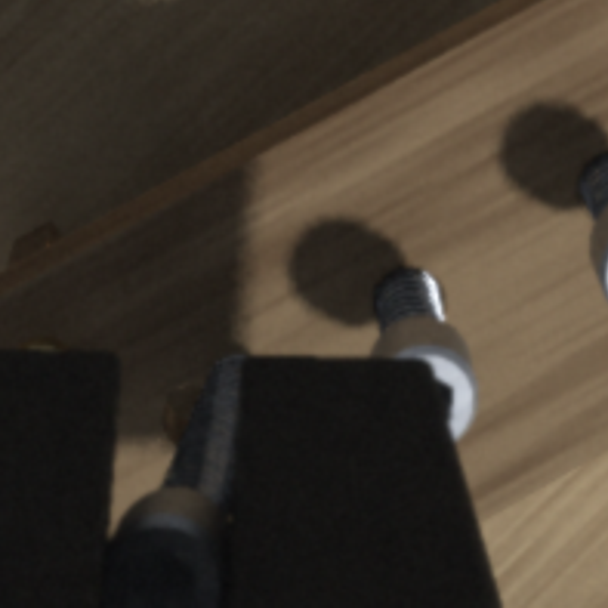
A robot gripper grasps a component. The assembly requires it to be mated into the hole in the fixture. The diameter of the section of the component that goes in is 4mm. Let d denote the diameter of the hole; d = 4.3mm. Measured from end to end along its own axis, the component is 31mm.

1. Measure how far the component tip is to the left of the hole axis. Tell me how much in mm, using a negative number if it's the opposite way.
-2
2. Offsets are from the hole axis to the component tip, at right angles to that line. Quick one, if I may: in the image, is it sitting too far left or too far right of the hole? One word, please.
right
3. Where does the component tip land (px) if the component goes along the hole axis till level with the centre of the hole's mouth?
(238, 382)
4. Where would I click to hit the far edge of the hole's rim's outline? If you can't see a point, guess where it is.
(195, 455)
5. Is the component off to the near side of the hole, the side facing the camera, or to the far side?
near
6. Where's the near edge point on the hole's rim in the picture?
(197, 386)
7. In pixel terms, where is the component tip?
(238, 387)
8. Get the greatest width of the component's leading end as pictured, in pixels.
67 px
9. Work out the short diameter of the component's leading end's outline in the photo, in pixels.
61 px
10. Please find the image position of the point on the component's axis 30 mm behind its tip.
(164, 579)
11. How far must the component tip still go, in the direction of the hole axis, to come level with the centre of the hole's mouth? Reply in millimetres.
1 mm
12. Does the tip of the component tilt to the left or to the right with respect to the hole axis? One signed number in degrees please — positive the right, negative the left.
7
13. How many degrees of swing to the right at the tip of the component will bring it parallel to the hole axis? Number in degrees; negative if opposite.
-7
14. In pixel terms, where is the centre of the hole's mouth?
(196, 421)
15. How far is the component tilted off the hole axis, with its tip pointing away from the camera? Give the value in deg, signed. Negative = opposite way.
11
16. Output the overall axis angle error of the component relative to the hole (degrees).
13°
